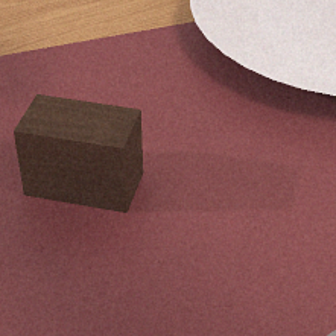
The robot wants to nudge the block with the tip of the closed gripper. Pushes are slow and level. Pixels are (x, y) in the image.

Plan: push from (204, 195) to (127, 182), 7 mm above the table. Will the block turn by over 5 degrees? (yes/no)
no
